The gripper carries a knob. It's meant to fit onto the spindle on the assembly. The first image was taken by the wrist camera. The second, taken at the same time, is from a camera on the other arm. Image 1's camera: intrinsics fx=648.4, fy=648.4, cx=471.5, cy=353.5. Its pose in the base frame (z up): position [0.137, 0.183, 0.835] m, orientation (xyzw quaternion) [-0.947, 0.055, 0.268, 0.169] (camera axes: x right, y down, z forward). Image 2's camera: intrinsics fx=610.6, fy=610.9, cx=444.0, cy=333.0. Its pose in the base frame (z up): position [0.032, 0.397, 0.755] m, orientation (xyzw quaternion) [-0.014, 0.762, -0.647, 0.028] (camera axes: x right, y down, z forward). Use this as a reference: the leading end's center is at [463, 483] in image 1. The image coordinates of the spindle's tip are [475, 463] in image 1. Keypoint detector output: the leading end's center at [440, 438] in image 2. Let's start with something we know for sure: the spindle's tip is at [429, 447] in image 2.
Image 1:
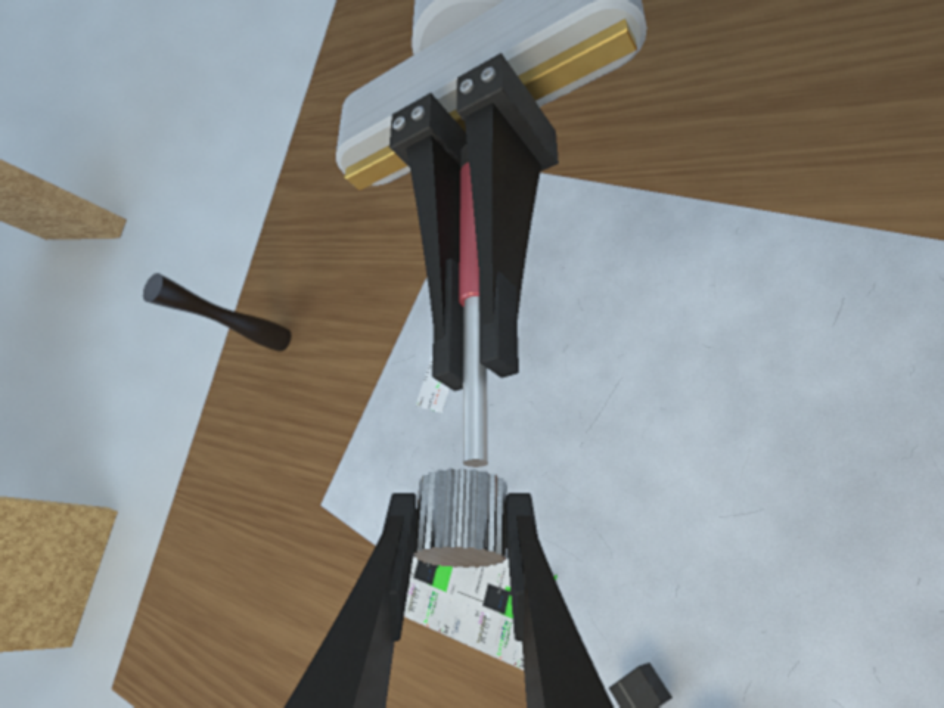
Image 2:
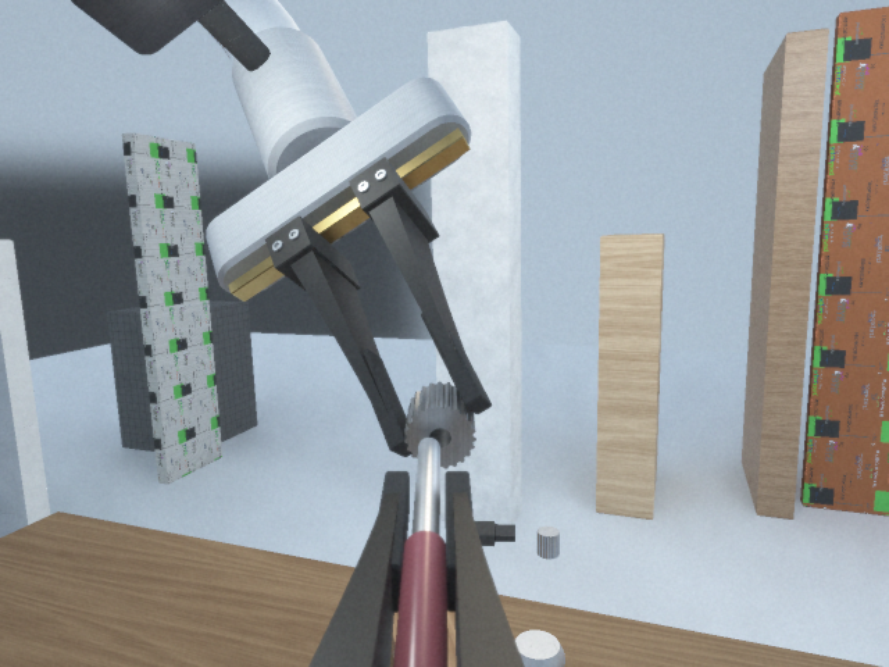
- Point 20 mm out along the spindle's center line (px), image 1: [475, 540]
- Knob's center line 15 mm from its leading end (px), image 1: [460, 541]
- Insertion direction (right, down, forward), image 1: [0.00, -0.88, 0.47]
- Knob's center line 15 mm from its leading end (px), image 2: [440, 416]
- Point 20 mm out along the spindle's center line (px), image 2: [430, 420]
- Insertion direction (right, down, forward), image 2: [0.01, 0.28, -0.96]
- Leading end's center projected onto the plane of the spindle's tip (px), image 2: [440, 445]
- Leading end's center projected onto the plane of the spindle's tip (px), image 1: [463, 464]
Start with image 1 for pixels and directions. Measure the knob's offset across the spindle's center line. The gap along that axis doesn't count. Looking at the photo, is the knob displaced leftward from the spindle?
Yes
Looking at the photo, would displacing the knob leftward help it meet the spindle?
No
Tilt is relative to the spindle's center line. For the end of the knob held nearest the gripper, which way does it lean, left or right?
left
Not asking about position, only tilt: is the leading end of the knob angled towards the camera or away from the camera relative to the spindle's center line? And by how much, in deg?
Away, 2°
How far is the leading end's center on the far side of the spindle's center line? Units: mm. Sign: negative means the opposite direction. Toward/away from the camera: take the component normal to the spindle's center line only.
1.4
